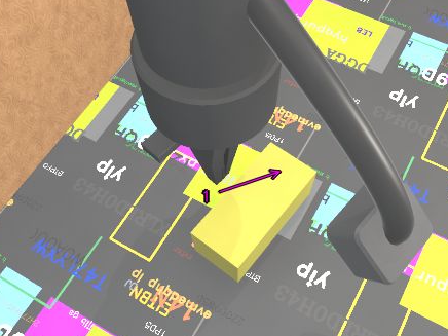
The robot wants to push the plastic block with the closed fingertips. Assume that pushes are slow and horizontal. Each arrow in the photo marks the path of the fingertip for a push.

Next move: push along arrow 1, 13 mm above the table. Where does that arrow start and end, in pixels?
From [219, 191] to [279, 171]

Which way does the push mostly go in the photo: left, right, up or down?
right

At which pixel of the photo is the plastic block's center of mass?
[254, 211]

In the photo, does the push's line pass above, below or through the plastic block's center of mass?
Above it

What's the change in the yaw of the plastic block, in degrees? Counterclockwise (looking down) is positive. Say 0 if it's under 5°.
-20
